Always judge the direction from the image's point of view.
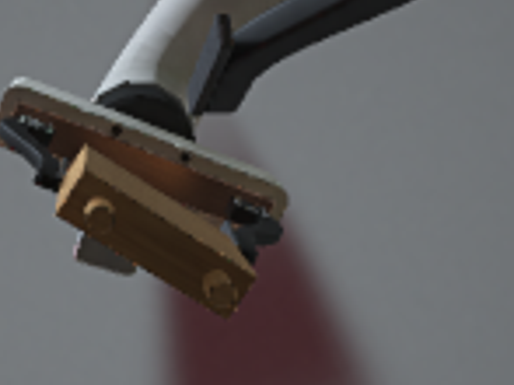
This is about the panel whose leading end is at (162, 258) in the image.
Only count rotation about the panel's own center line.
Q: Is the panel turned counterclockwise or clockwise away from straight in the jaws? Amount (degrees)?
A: 11.3° clockwise
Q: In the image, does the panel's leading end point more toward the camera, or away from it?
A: toward
